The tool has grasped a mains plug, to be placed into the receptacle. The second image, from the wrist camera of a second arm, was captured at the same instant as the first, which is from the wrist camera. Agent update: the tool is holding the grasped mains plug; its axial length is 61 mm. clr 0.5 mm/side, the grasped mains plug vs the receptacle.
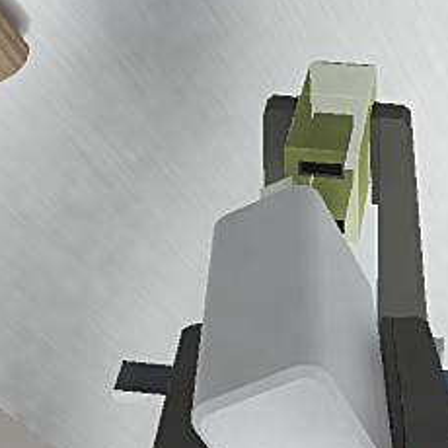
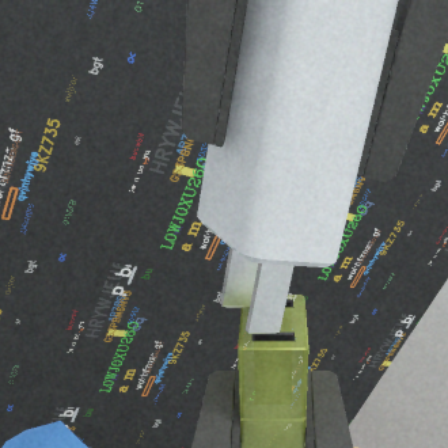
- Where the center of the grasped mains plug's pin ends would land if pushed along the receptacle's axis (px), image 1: [295, 207]
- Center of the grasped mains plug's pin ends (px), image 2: [248, 319]
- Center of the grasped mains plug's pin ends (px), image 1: [294, 212]
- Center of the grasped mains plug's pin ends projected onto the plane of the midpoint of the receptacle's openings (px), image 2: [248, 326]

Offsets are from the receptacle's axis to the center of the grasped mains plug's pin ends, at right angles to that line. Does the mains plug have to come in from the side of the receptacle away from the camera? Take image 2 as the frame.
No

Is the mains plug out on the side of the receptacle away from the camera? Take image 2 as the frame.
No
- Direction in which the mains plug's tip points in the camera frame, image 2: [-0.22, 0.91, 0.35]
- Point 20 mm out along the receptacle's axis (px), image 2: [274, 224]

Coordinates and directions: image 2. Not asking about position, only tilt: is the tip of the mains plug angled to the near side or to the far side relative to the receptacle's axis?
Near side

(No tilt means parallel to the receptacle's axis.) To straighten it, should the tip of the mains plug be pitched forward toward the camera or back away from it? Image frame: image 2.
The tip should be pitched back away from the camera.

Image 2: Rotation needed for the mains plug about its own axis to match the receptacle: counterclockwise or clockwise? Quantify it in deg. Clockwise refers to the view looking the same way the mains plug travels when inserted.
24.7° clockwise

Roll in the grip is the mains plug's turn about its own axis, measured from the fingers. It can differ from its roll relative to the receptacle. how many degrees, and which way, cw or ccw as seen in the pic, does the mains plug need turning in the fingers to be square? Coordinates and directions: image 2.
24.7° cw

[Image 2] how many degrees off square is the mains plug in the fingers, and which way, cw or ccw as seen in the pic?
24.7° ccw

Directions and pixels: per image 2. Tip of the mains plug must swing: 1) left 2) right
2

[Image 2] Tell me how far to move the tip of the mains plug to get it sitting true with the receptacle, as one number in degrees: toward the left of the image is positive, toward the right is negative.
-11.0°
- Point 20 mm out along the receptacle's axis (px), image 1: [302, 277]
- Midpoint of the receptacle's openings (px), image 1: [322, 198]
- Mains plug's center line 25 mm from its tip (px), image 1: [295, 294]
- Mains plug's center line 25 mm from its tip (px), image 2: [273, 190]
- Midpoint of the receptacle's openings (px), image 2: [273, 319]
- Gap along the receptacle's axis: 1 mm

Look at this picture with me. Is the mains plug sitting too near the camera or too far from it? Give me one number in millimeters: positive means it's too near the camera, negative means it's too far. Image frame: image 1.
-4 mm
